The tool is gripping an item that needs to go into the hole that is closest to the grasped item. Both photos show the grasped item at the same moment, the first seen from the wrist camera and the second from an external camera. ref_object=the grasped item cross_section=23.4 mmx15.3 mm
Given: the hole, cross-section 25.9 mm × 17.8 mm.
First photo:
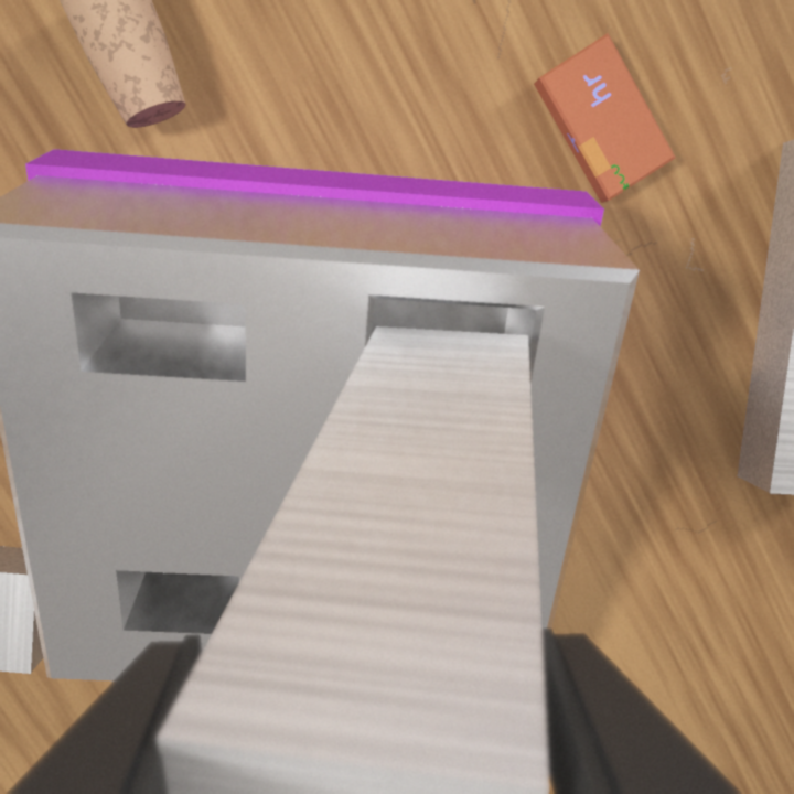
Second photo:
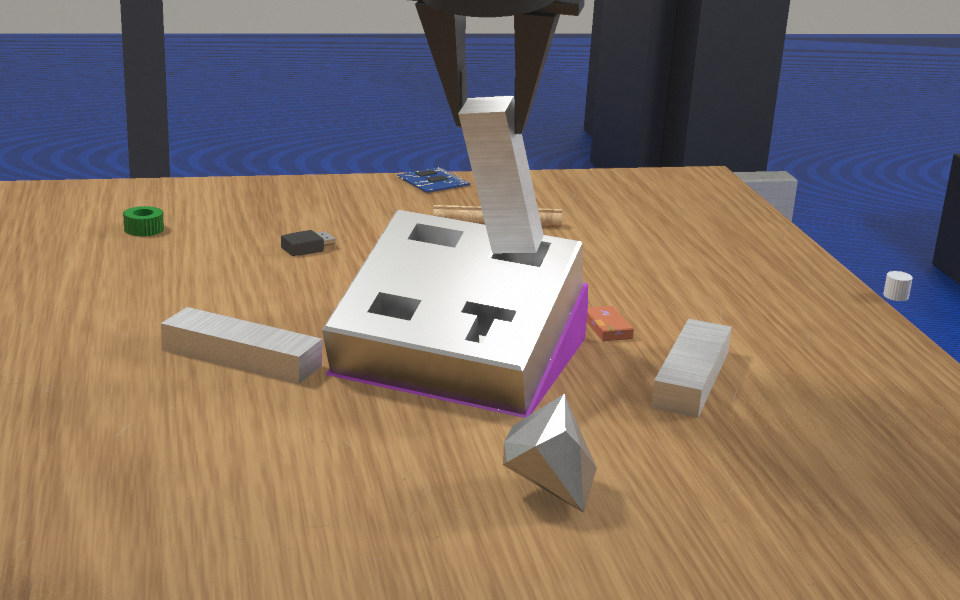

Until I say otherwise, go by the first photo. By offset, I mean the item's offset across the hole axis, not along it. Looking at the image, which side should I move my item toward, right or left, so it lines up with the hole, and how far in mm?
Right, 0.7 mm

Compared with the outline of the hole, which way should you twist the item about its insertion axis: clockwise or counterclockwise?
Twist it clockwise.

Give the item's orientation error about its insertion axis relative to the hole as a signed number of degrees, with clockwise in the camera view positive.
-4°

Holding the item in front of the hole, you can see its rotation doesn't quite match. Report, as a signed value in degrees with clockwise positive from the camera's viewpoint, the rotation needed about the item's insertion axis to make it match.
+4 degrees

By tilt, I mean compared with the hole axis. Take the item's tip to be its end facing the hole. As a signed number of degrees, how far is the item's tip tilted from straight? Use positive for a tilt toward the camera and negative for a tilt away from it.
-7°

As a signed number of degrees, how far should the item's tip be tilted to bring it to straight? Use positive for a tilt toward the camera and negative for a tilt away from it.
+7°

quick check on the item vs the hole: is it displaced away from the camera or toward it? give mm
away from the camera, 1.0 mm

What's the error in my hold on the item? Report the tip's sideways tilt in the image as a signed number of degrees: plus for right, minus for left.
8°
